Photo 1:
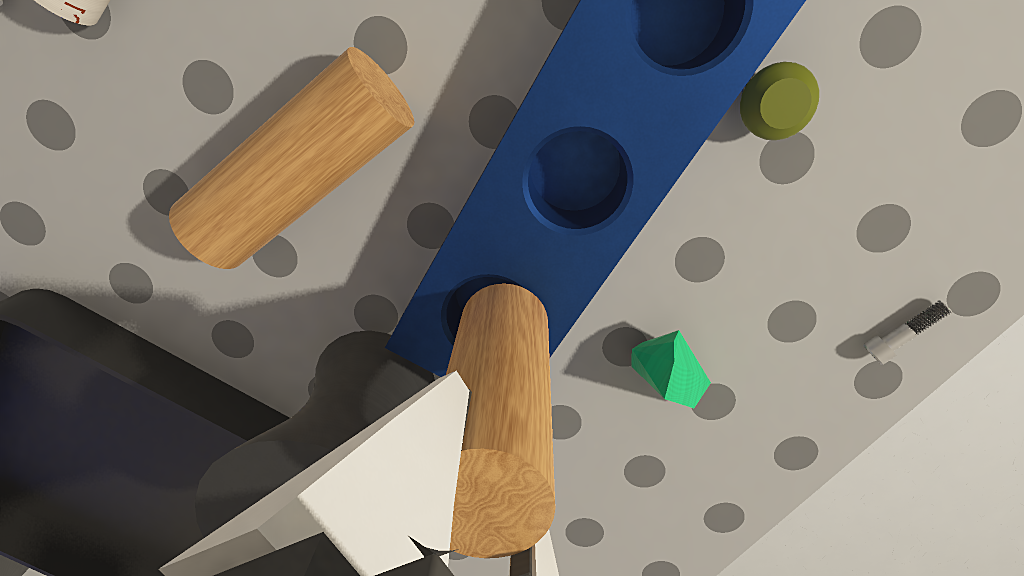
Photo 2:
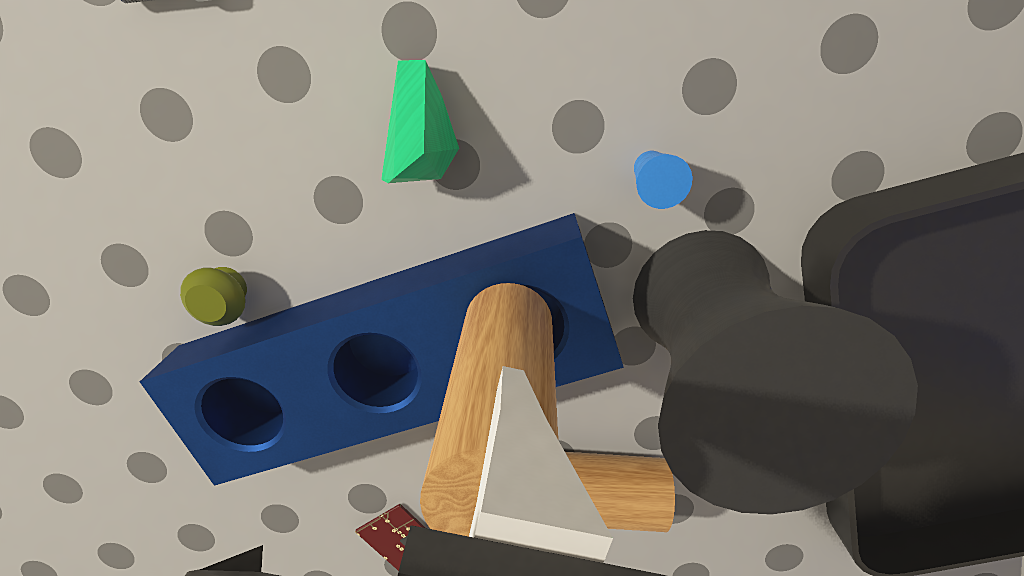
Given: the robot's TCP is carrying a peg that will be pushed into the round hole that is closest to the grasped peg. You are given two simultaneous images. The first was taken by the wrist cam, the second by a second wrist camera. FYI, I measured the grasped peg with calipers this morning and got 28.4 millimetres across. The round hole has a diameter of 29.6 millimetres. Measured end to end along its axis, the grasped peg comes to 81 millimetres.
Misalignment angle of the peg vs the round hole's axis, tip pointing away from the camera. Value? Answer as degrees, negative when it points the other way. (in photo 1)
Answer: 0.6
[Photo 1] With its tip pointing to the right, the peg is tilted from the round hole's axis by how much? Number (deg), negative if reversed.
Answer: -1.4
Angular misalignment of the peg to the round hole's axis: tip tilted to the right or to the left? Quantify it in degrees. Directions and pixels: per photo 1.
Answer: Left, 1.4°
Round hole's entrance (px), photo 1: [489, 319]
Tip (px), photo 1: [504, 323]
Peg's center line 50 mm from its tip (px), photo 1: [494, 414]
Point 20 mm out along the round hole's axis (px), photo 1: [483, 350]
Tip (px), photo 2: [508, 323]
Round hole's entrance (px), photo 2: [520, 329]
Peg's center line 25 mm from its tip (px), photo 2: [504, 362]
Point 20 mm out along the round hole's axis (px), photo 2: [520, 360]
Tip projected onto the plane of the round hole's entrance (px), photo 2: [508, 320]
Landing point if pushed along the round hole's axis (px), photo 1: [505, 320]
